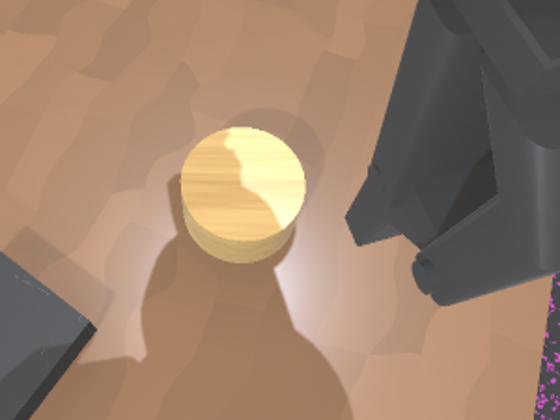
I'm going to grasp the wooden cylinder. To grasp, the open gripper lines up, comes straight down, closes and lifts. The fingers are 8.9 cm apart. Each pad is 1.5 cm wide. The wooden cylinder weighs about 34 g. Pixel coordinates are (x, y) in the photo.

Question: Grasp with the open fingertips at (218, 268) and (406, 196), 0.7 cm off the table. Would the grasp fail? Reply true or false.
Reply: true
